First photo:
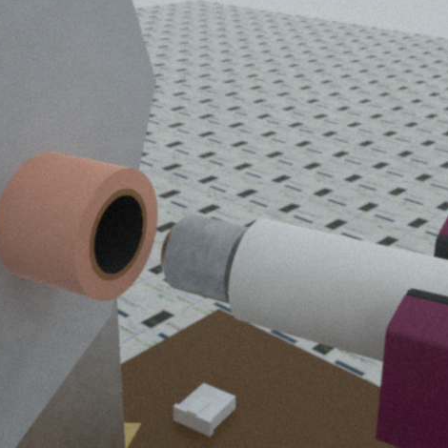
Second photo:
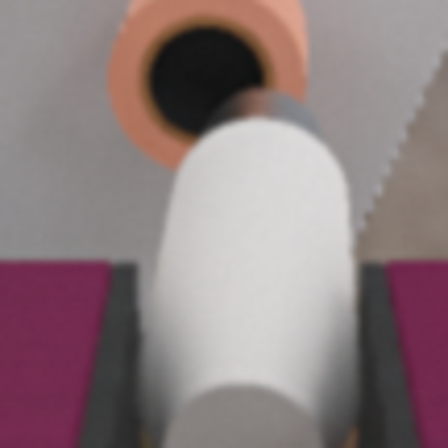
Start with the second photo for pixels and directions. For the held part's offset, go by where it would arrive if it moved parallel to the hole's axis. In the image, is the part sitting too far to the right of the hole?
Yes

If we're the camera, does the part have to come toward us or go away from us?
toward us

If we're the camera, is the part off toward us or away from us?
away from us

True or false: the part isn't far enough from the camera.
False
